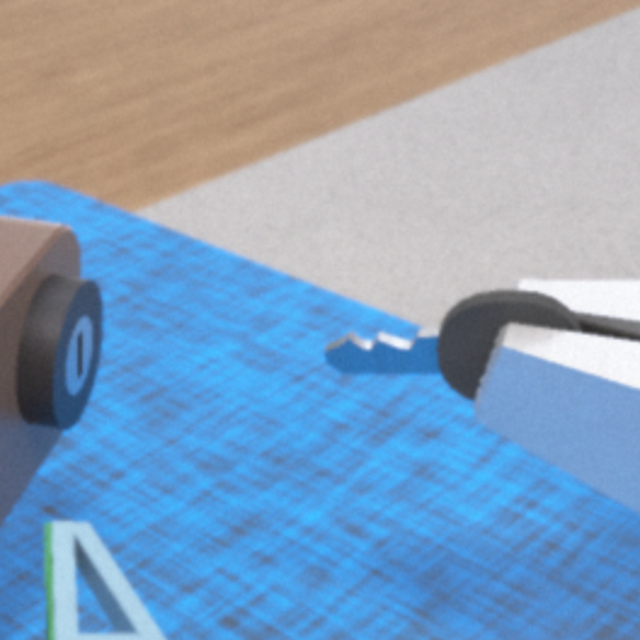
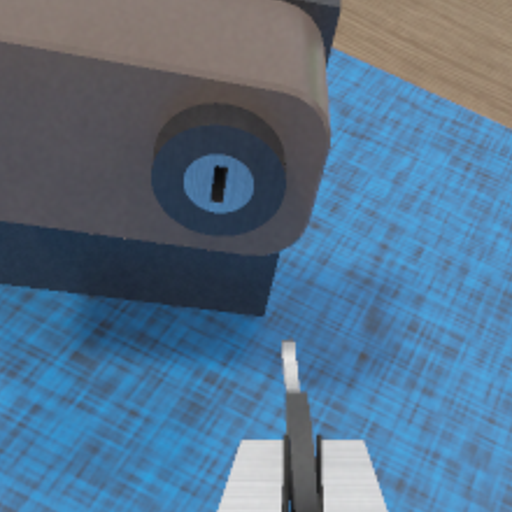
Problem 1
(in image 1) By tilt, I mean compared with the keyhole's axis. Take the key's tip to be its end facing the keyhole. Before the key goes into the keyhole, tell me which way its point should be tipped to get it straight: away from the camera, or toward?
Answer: Toward
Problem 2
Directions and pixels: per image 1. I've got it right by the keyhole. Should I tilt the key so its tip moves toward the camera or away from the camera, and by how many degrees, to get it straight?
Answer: Tip toward the camera, 5°
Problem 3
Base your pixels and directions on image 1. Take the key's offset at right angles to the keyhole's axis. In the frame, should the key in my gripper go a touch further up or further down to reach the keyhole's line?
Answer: down
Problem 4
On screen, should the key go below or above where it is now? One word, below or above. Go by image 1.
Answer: below
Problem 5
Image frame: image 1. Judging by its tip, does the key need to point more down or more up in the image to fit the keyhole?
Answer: up
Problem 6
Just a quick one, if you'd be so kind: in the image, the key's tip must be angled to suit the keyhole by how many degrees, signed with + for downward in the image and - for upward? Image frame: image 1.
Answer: -10°
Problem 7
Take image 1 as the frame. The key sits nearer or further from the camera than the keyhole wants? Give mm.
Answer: Further, 11 mm.
